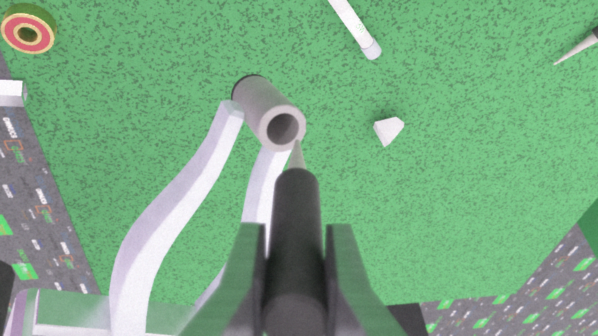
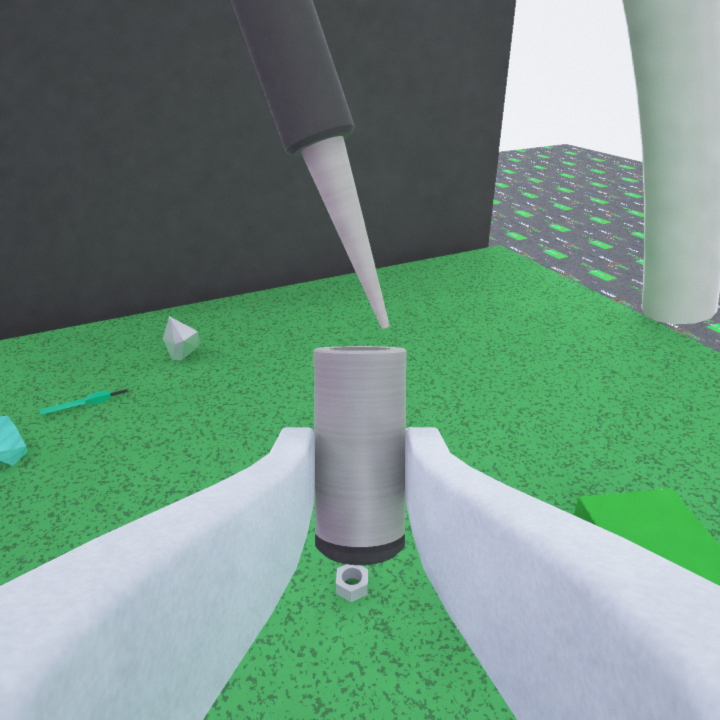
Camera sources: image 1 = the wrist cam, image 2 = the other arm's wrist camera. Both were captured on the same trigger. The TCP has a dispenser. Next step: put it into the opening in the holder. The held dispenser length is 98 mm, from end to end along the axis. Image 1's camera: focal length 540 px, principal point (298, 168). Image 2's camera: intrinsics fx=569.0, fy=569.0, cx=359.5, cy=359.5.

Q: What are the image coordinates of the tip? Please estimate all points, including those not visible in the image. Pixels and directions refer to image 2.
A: (385, 327)
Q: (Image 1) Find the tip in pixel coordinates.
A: (297, 141)
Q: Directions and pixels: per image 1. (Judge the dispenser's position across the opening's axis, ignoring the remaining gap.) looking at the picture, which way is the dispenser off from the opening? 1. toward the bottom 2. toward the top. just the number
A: 1
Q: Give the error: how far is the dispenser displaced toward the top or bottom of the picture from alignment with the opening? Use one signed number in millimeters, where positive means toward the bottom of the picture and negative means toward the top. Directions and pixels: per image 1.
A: +3.6 mm
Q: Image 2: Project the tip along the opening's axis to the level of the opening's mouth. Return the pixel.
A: (385, 349)
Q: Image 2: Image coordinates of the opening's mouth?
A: (360, 348)
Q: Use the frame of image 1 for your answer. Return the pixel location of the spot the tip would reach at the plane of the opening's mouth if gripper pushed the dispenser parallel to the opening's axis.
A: (293, 136)
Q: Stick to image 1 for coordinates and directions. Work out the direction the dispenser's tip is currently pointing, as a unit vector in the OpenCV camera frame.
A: [0.00, -0.42, 0.91]
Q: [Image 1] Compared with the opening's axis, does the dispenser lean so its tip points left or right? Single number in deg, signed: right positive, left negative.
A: 21
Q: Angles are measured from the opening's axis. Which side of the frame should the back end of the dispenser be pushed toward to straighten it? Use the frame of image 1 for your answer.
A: Right
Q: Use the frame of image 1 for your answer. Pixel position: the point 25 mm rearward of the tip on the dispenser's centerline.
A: (296, 170)
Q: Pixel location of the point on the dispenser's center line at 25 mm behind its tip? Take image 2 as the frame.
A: (343, 205)
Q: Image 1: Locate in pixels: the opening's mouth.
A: (282, 129)
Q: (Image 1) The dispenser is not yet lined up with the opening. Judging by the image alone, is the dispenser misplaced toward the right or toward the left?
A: Toward the right
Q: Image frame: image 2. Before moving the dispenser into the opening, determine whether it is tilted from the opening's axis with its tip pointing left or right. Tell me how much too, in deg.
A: 19° right
